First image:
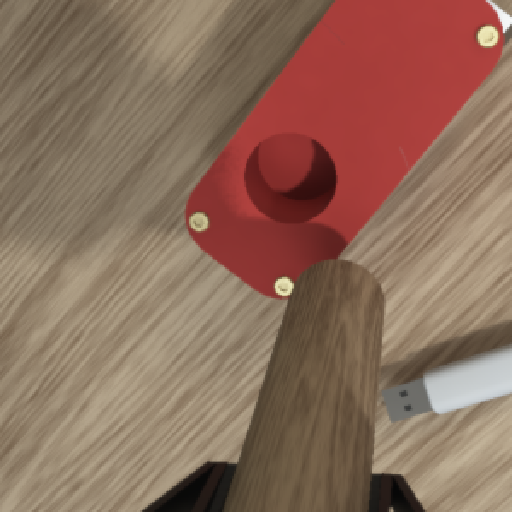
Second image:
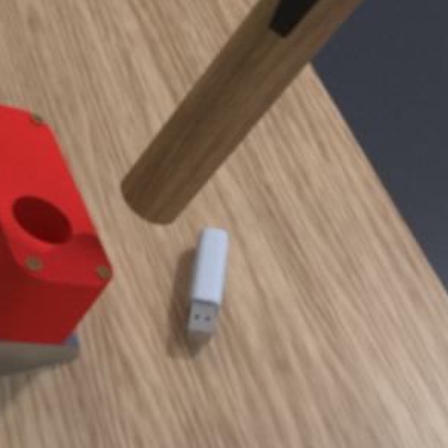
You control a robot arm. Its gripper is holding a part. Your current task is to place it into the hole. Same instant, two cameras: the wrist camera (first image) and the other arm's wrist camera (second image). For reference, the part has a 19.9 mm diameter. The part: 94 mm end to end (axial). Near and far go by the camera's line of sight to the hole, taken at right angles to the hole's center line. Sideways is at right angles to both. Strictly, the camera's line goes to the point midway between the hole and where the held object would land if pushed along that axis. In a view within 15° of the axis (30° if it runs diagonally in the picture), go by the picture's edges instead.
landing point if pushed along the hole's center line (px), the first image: [344, 270]
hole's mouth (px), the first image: [290, 178]
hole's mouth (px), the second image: [42, 219]
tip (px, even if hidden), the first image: [337, 302]
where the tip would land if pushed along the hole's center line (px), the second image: [112, 250]
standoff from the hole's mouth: 20.9 mm
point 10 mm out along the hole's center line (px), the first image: [284, 189]
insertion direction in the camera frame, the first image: [0.12, -0.27, 0.96]
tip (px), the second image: [146, 202]
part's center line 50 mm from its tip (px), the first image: [314, 421]
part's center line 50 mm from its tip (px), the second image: [251, 72]
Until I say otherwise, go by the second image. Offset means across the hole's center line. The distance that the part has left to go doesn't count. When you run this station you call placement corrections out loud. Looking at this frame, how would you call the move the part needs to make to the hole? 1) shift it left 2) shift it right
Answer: 1
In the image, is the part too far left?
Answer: No
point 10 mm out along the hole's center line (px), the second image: [57, 196]
